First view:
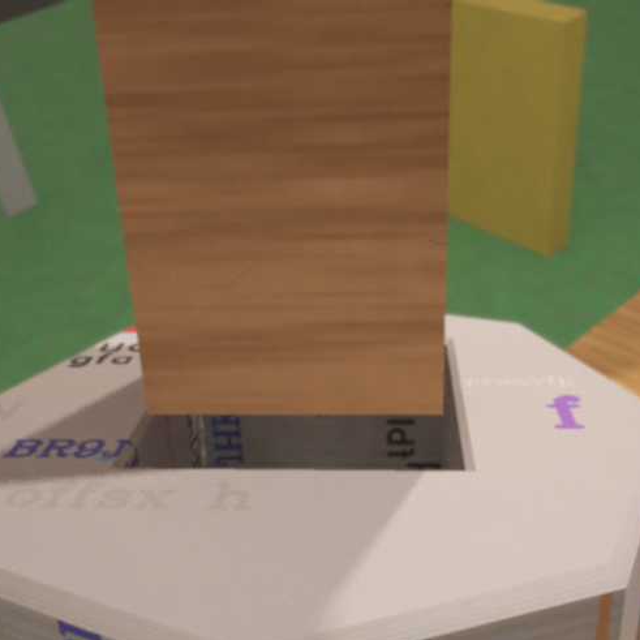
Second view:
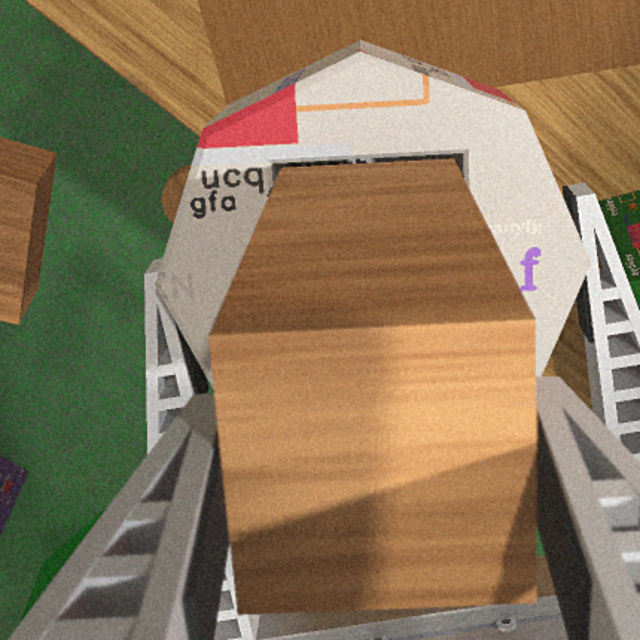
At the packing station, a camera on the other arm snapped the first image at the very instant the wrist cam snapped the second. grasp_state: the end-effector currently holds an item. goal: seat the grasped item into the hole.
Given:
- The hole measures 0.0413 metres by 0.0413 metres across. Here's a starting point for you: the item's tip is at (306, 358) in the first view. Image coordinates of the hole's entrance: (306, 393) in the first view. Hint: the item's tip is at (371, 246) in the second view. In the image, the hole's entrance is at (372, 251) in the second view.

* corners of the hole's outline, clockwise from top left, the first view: (194, 341), (446, 339), (466, 467), (120, 464)
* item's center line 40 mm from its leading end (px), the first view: (291, 54)
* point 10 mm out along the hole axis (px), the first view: (303, 326)
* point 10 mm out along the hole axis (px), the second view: (372, 264)
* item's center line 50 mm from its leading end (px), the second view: (374, 327)
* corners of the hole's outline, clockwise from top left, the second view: (270, 164), (463, 153), (468, 335), (285, 344)
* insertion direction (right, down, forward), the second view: [0.01, -0.28, 0.96]
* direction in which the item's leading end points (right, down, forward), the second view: [0.01, -0.28, 0.96]
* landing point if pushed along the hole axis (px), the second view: (371, 241)
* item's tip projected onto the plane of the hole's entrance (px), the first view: (308, 385)
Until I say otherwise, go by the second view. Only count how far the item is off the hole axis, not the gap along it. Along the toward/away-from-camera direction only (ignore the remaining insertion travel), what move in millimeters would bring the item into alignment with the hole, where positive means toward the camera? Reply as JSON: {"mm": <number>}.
{"mm": -2.4}
